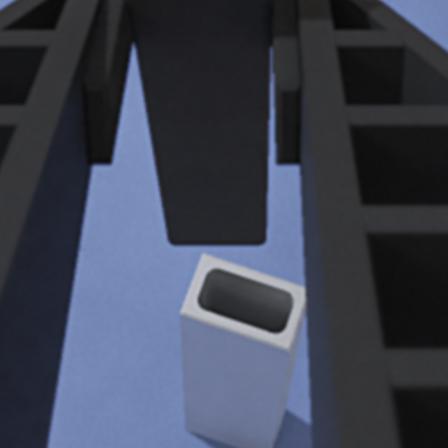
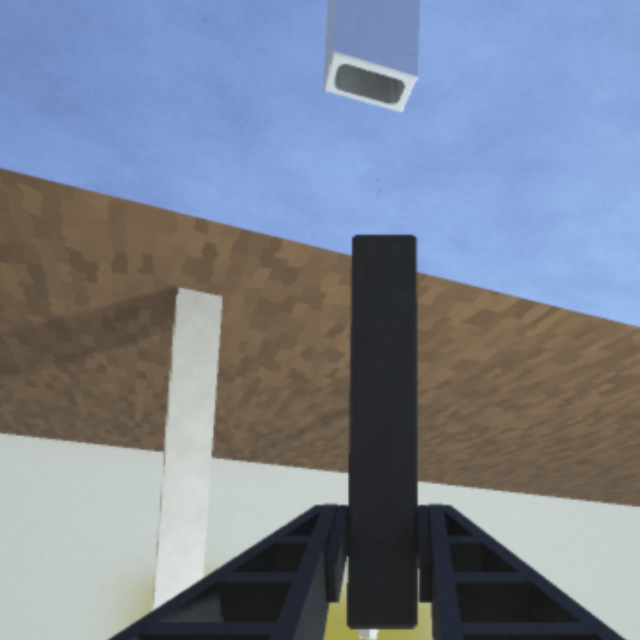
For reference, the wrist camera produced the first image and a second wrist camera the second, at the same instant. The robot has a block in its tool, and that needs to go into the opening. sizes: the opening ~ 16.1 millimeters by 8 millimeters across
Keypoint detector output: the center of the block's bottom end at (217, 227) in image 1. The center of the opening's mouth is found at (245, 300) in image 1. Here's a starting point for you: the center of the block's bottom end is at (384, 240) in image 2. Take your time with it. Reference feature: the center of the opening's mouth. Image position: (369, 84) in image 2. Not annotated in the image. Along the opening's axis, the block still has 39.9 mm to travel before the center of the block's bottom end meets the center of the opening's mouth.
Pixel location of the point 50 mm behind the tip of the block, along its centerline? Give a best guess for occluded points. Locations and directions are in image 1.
(206, 73)

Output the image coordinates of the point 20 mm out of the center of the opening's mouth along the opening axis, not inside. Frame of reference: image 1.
(249, 259)

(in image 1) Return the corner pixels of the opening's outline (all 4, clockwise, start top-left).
(209, 264), (297, 294), (283, 337), (193, 307)

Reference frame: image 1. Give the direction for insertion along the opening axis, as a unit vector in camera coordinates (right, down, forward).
[-0.03, 0.51, 0.86]

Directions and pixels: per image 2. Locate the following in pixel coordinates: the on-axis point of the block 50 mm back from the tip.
(383, 459)

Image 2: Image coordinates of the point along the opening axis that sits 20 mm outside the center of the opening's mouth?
(365, 164)

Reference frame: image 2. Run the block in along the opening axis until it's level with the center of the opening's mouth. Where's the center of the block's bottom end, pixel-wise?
(391, 76)

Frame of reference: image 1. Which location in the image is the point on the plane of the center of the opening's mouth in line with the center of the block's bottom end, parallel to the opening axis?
(214, 315)

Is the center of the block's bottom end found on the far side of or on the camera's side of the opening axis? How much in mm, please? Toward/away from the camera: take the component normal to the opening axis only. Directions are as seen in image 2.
camera's side, 3.1 mm

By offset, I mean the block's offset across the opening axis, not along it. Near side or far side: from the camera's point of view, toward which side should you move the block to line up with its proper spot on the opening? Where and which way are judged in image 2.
Far side

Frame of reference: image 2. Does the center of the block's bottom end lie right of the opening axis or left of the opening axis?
right

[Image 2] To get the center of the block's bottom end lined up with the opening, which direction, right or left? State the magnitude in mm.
left, 5.0 mm

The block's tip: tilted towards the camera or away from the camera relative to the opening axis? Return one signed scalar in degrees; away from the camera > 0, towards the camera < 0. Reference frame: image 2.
2.1

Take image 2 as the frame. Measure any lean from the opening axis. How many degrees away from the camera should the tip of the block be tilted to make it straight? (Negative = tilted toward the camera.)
-2.1°

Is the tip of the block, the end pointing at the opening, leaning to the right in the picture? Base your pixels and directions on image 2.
No

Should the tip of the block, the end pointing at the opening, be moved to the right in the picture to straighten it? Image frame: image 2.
Yes

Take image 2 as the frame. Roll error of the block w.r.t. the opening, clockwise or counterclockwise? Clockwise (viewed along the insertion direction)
counterclockwise

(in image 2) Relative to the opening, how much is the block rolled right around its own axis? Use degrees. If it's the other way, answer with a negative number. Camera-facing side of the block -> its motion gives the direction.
-18.6

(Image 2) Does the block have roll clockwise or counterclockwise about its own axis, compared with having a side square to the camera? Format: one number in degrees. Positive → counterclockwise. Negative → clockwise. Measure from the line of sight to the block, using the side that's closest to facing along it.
2.3
